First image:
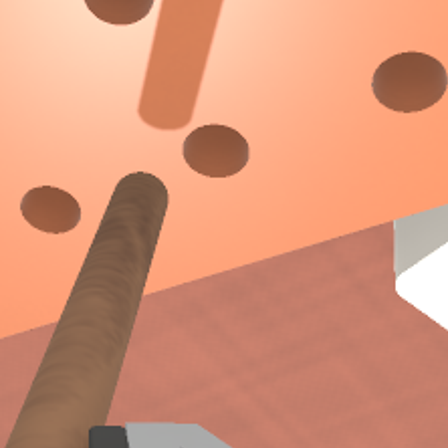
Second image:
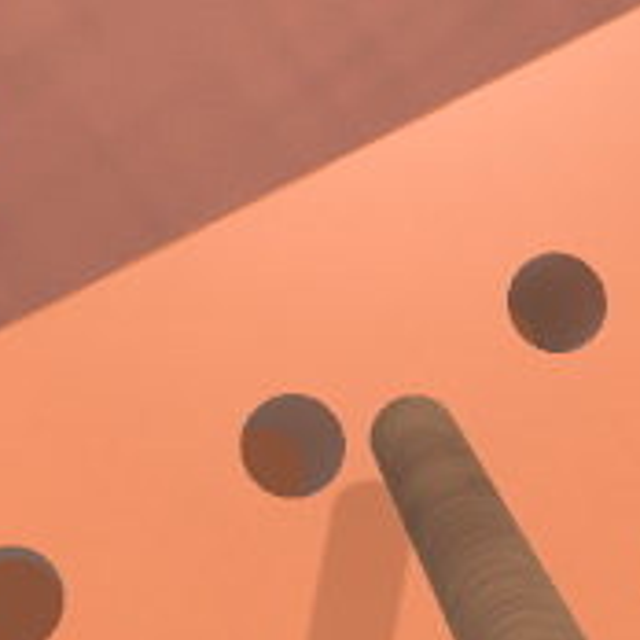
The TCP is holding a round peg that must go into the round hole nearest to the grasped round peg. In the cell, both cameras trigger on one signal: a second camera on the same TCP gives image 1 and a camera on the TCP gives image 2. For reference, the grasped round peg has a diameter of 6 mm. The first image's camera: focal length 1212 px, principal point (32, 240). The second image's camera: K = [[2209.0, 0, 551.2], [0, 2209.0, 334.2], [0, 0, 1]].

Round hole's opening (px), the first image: (215, 151)
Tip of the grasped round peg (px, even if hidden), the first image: (141, 196)
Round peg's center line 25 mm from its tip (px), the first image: (109, 286)
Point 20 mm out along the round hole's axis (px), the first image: (197, 272)
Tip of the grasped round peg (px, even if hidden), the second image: (412, 434)
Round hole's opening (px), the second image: (293, 446)
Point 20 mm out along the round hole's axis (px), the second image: (327, 418)
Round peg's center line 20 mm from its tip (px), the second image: (458, 523)
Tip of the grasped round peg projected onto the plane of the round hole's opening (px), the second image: (392, 446)
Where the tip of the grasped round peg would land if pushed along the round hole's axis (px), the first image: (152, 147)
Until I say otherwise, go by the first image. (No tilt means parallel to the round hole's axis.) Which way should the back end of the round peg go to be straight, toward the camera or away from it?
Away from the camera, by 20°.
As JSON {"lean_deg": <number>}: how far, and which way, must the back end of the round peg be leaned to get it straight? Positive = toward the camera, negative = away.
{"lean_deg": -20}
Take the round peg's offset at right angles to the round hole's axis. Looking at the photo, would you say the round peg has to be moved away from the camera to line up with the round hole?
No
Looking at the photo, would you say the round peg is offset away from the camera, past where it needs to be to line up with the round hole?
Yes
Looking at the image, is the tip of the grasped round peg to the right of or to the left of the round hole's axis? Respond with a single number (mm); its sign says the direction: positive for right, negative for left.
-7
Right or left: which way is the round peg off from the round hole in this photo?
It's off to the left.
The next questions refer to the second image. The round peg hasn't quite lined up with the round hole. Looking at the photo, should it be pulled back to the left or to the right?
It should be pulled back to the left.
